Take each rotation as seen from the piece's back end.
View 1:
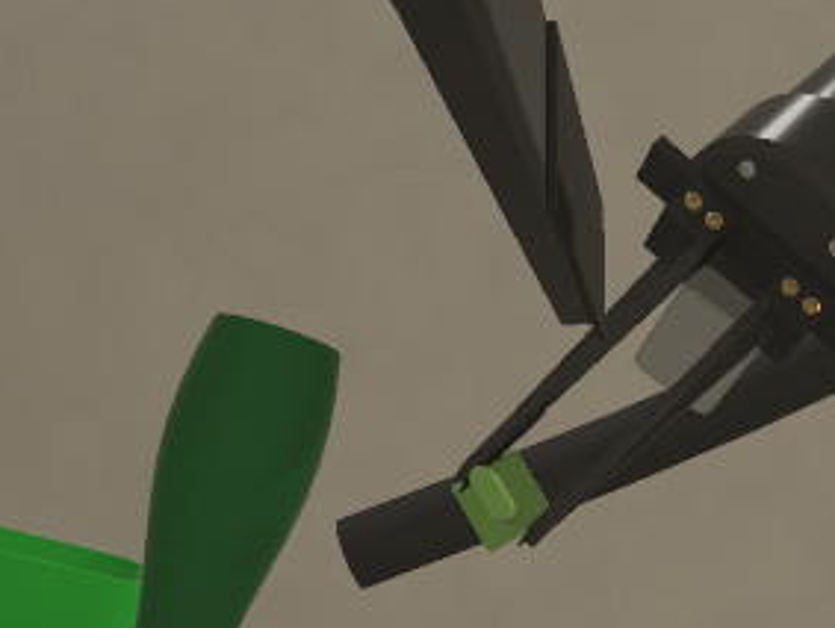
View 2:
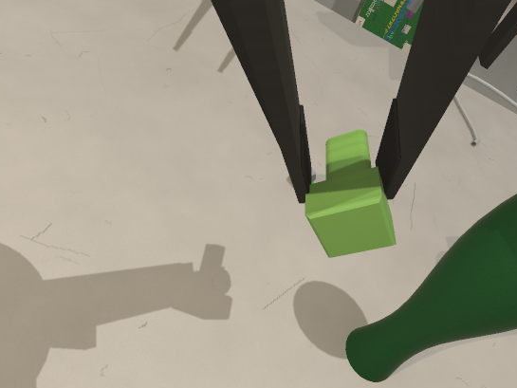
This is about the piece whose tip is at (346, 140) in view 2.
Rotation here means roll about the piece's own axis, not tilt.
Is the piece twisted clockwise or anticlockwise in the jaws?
anticlockwise
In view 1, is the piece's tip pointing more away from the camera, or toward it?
toward
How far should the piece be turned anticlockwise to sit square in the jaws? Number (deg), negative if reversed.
-17
